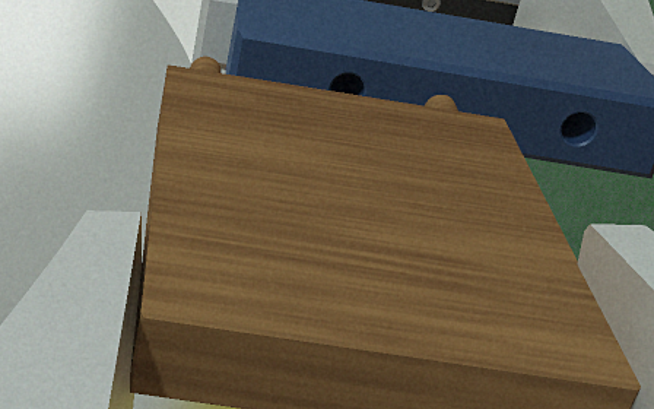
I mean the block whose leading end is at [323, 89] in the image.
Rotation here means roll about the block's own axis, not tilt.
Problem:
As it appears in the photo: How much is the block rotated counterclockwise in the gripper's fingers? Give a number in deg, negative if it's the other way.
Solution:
-8
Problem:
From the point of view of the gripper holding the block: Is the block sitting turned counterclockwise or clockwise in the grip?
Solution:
clockwise
